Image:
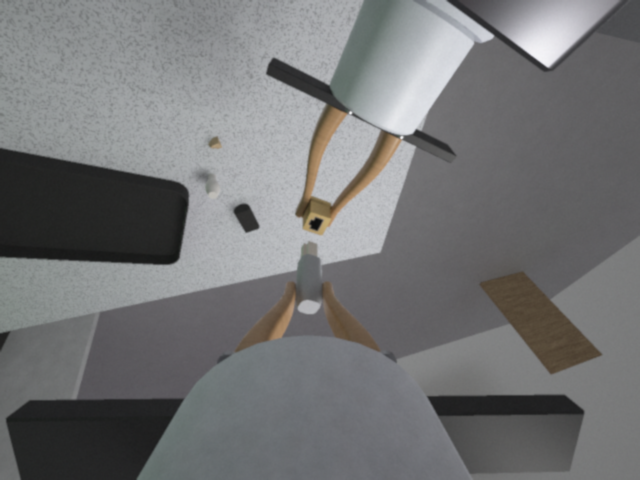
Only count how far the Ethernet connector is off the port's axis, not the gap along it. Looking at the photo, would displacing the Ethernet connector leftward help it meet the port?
No

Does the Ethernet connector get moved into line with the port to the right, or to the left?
right
